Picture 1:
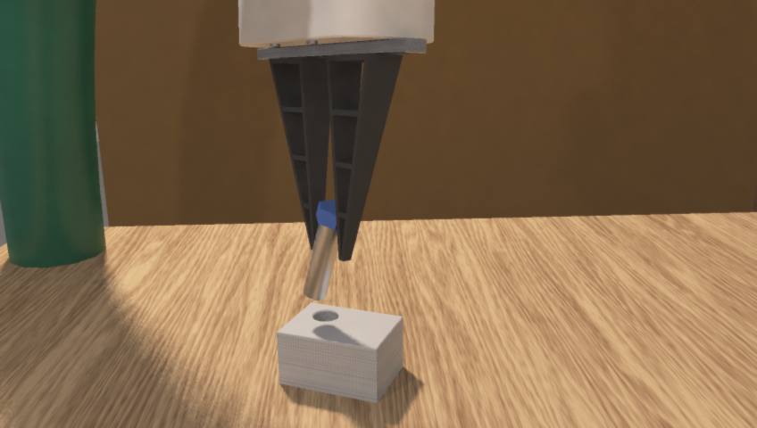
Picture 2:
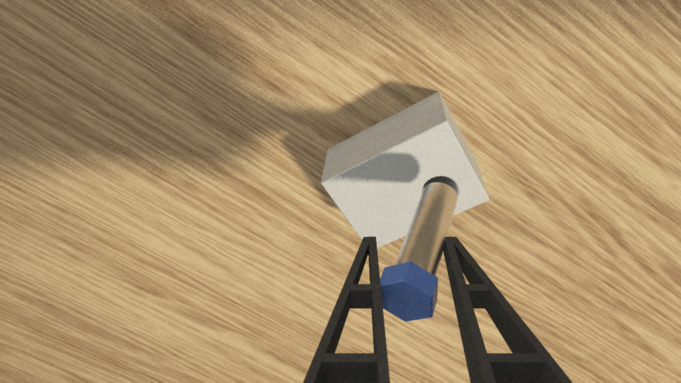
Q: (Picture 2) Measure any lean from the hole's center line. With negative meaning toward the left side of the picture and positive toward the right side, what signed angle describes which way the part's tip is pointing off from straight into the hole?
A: +17°
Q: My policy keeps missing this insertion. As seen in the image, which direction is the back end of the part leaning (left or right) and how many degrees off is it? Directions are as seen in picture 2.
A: Left, 17 degrees
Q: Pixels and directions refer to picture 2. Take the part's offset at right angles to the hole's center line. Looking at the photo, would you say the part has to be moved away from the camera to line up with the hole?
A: Yes
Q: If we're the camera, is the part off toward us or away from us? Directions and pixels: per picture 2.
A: toward us
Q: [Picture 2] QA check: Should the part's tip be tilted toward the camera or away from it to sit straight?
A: The tip should be tilted 2° away from the camera.
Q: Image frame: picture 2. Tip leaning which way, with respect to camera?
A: Toward the camera.
